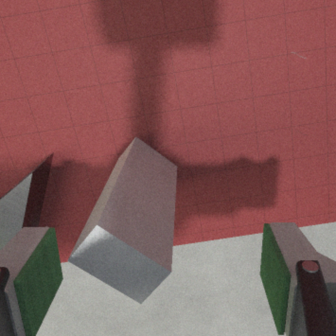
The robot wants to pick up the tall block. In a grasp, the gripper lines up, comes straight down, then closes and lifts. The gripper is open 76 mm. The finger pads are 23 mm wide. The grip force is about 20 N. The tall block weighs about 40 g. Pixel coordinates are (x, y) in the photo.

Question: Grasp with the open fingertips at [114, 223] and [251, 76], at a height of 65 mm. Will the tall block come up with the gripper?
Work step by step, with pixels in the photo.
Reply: Way in: a finger hits the tall block at [76, 249].
Answer: No
